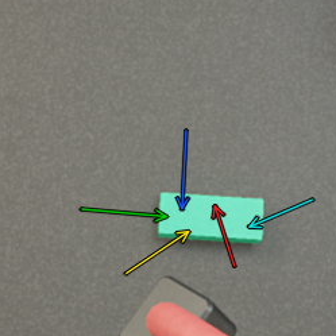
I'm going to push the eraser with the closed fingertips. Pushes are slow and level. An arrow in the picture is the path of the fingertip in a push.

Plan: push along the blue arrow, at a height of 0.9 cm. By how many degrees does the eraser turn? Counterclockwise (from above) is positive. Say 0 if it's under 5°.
23
